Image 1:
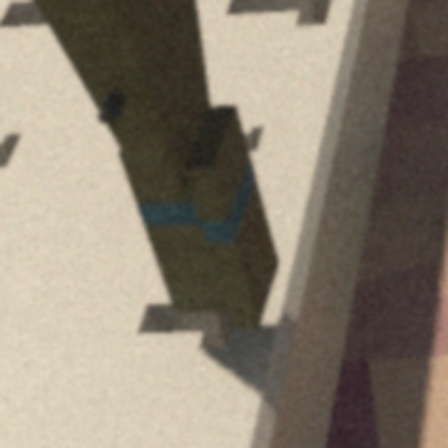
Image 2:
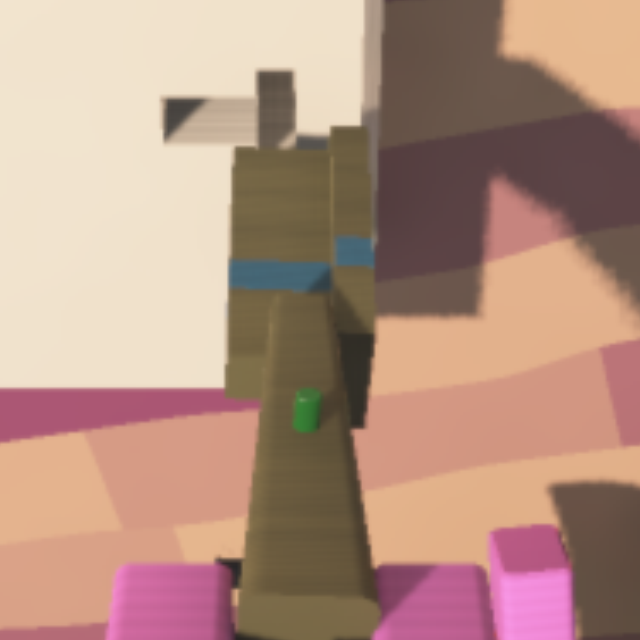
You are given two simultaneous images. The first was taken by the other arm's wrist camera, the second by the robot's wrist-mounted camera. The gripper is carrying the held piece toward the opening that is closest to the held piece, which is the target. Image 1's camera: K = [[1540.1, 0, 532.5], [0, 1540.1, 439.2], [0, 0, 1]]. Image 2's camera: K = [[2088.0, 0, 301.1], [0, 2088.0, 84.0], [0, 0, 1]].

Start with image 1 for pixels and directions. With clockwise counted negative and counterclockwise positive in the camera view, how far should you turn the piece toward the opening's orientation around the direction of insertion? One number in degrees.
+3°

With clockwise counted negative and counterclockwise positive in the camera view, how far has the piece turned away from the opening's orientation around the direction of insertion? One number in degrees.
-3°

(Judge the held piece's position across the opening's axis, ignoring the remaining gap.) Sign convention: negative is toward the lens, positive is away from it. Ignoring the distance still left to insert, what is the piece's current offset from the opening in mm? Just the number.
-4

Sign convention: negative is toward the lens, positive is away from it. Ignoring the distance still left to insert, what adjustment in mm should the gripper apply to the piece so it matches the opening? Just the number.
4

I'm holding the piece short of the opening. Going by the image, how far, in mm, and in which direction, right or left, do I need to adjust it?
5 mm, left

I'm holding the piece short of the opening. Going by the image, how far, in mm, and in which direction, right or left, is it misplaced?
5 mm, right

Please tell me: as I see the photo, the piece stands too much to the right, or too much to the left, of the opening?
Too much to the right
